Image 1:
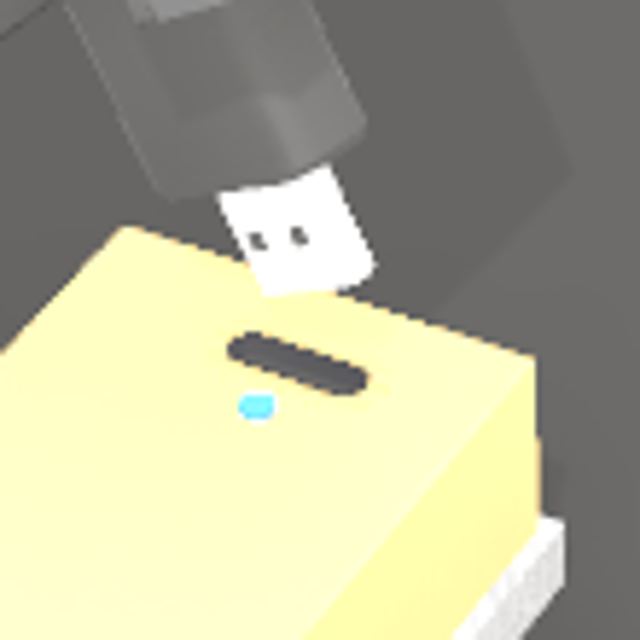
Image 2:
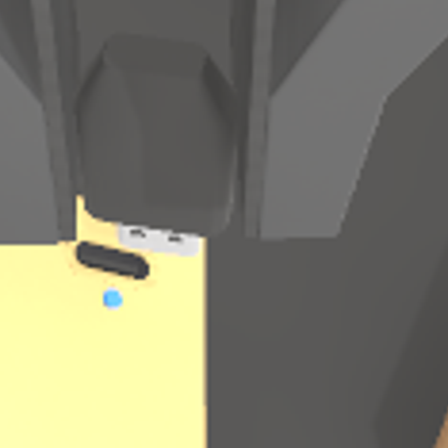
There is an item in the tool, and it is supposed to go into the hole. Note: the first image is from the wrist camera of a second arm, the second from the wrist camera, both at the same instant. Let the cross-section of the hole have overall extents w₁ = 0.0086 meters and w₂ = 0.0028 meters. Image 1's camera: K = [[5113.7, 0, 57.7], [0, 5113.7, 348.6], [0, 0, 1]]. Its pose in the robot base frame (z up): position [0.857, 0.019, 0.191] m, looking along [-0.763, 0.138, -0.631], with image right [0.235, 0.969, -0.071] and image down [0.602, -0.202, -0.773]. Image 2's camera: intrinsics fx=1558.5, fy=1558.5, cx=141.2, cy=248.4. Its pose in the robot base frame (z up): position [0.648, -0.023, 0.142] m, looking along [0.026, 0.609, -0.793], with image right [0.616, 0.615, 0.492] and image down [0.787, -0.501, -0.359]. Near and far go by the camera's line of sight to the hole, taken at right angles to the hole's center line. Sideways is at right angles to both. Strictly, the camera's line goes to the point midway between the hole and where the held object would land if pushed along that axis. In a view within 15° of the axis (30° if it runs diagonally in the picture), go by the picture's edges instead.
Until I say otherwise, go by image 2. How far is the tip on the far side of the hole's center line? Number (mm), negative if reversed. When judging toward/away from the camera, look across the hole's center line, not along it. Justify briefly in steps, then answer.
Image 2: tip at (159,242), hole at (112,260)
Image 1: tip at (320,283), hole at (297,364)
Let g be the gap along the axis, d the offset away from image 2's camera, and s the offset downward in image 2
s ≈ 1.3 mm
In image 2 it looks 4.7 mm out along the axis: 0.59 g + 0.8 d - 0.01 s = 4.7
In image 1 it looks 1.4 mm across the axis (right is positive): 0.98 d + 0.2 s = 1.4
Solving: g = 6.4 mm, d = 1.2 mm
=> 1.2

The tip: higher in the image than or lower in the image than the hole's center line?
lower

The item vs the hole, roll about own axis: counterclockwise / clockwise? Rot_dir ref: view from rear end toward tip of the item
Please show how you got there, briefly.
Across its tip, its midline runs from (118,236) to (200,249)
Matched to the hole, that would run from (117,244) to (201,241)
So it's rolled about 12° clockwise
=> clockwise

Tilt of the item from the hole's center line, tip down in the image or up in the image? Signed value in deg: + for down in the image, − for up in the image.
26

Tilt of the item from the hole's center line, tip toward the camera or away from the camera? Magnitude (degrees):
19° away

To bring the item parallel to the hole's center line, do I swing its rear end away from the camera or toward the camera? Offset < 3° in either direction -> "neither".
away

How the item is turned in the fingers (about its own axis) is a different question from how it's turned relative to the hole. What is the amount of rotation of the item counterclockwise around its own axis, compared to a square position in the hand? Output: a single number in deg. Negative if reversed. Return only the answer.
-12
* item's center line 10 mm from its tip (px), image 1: (240,116)
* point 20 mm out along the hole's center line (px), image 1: (281,63)
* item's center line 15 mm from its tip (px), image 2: (157,155)
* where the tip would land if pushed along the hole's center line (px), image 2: (127,265)
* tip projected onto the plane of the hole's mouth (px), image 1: (325,375)

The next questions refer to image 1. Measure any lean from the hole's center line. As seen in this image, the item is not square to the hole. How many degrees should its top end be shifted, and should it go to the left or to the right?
22 degrees, to the right

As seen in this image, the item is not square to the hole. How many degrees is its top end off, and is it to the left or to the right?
22 degrees, to the left

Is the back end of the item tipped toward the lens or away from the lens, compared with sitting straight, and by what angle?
Away from the lens, 23°

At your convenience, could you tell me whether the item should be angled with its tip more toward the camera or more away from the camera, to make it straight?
Away

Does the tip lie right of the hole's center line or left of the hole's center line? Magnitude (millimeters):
1.4 mm right
